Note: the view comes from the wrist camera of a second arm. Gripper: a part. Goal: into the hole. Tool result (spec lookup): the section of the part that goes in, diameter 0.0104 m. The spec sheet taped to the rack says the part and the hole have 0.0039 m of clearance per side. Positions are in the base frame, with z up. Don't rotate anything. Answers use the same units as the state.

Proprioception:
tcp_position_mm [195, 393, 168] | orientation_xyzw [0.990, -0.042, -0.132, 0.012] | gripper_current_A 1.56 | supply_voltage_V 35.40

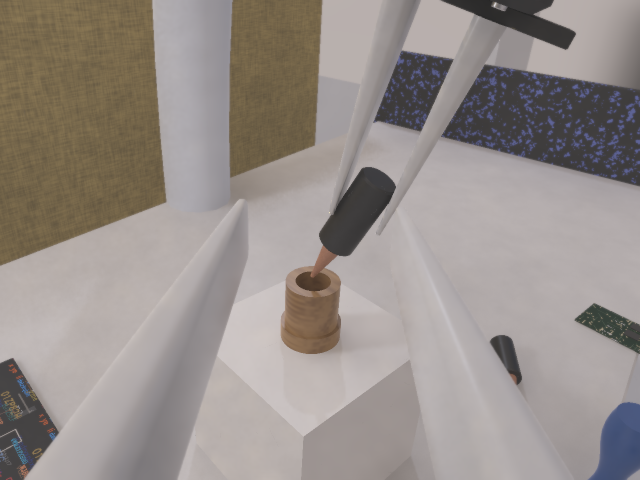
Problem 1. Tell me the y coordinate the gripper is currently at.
393 mm

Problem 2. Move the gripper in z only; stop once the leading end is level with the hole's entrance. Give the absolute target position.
[195, 393, 164]
